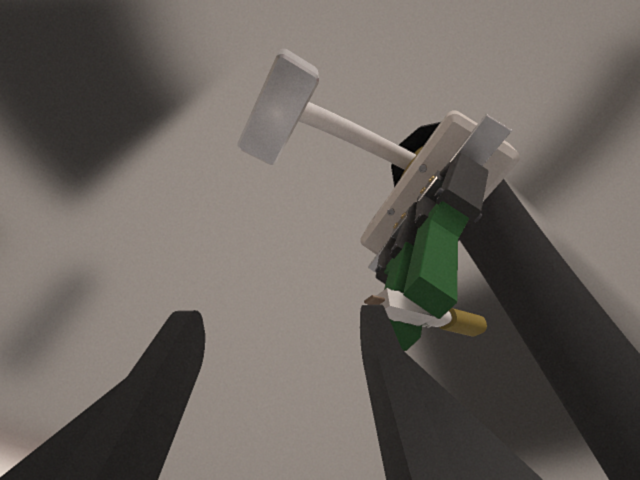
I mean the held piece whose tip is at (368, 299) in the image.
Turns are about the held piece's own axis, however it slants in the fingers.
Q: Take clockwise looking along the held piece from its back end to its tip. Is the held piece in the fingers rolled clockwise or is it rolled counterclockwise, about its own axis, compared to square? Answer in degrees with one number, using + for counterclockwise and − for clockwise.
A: 16
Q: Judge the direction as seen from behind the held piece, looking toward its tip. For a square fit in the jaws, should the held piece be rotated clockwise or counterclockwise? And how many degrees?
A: clockwise, 16°
